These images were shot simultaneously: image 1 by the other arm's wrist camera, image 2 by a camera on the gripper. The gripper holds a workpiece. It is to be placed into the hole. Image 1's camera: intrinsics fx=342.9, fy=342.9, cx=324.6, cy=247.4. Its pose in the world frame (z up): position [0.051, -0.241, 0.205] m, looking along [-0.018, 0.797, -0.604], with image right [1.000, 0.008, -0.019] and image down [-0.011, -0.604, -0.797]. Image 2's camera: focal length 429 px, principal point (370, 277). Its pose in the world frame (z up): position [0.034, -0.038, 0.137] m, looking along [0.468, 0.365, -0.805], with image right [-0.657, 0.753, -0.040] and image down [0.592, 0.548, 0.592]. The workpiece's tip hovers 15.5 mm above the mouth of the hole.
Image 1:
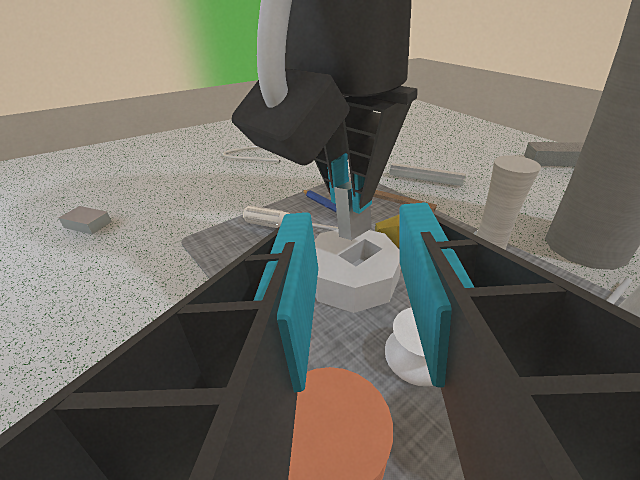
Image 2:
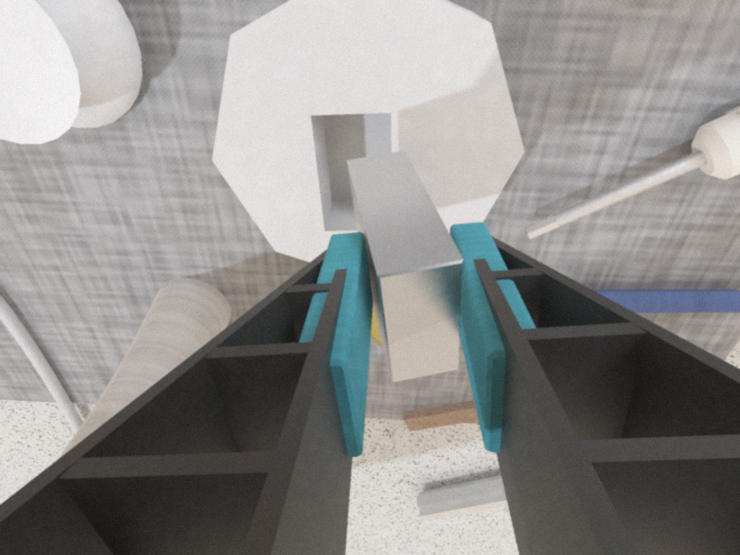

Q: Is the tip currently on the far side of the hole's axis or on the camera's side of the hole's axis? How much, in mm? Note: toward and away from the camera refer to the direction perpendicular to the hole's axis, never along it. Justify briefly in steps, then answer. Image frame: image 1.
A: Image 1: tip at (355, 232), hole at (360, 252)
Image 2: tip at (381, 206), hole at (354, 177)
Let g be the gap along the axis, d the offset away from image 1's camera, and s the offset to the right in image 1
s ≈ -5.0 mm
In image 1 it looks 15.7 mm out along the axis: 0.79 g + 0.61 d + 0.01 s = 15.7
In image 2 it looks 7.4 mm across the axis (right is positive): 0.81 d - 0.59 s = 7.4
Solving: g = 15.7 mm, d = 5.5 mm
Final answer: far side, 5.5 mm
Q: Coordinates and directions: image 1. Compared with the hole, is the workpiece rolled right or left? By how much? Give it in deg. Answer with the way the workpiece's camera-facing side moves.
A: right, 4°
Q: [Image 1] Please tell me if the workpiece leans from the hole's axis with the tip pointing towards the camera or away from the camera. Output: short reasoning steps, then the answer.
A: Tip at (355, 232)
10 mm back along its center line: (354, 221)
If it were straight, that would be at (356, 222)
The difference has a component of 1.1 px away from the camera
At about 0.67 px/mm, that's 1.1 / 0.67 = 1.6 mm
Its rear end leans asin(1.6 / 10) = 9° that way, so its tip points towards the camera
Final answer: towards
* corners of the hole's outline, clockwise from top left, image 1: (338, 255), (364, 238), (382, 248), (355, 266)
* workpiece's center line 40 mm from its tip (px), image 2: (421, 321)
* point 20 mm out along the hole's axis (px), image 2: (349, 211)
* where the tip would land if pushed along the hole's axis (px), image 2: (382, 179)
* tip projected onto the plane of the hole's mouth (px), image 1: (354, 247)
